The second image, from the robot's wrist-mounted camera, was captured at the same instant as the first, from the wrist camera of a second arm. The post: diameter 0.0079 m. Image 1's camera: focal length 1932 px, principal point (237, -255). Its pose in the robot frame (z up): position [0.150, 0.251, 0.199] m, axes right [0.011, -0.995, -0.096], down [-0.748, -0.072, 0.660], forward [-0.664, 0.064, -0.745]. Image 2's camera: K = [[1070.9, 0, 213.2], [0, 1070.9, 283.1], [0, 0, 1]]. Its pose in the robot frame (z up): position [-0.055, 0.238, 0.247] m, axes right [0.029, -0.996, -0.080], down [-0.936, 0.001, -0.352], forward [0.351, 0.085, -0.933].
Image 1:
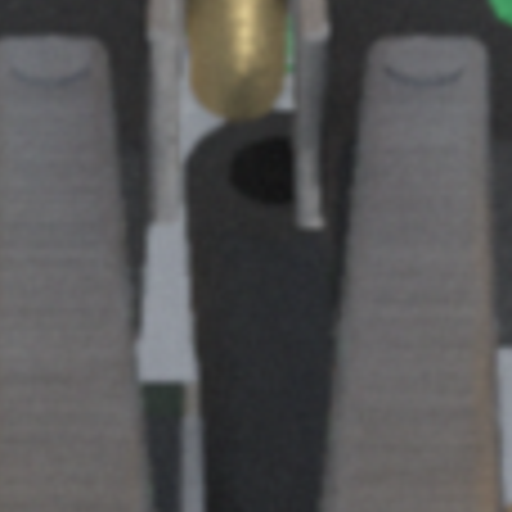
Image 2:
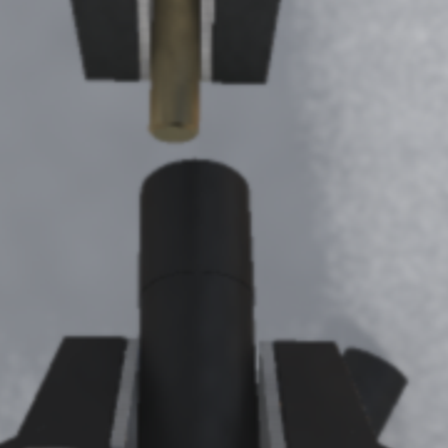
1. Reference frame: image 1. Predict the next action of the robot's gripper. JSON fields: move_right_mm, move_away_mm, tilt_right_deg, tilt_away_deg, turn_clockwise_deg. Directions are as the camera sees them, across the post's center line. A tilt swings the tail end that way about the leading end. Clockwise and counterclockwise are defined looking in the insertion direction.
{"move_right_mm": -3.6, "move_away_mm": 2.2, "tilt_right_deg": -2, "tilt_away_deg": 19, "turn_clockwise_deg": 0}

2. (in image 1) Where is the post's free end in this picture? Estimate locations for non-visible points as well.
(237, 82)

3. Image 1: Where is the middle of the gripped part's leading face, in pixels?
(279, 170)

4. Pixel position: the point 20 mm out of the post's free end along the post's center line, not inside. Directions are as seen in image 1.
(237, 203)

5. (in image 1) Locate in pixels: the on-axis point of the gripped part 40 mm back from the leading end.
(289, 498)

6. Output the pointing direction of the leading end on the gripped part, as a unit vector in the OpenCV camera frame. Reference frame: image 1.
[-0.03, -0.87, -0.49]

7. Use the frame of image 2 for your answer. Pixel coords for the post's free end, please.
(173, 135)

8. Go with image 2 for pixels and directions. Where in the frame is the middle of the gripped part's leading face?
(194, 192)

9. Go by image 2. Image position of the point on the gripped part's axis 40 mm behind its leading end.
(198, 435)

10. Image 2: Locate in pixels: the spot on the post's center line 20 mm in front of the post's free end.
(170, 259)

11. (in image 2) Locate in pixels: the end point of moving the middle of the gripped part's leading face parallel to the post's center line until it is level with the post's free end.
(196, 130)

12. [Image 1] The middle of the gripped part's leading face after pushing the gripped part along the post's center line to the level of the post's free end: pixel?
(281, 107)

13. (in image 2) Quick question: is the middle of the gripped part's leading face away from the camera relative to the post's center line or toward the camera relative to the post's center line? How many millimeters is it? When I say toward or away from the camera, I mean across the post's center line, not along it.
toward, 2.4 mm

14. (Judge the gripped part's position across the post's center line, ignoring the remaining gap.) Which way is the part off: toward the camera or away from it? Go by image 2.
Toward the camera, 2.4 mm.

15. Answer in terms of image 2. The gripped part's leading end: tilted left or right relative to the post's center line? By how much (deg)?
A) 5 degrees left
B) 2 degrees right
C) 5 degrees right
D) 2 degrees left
D
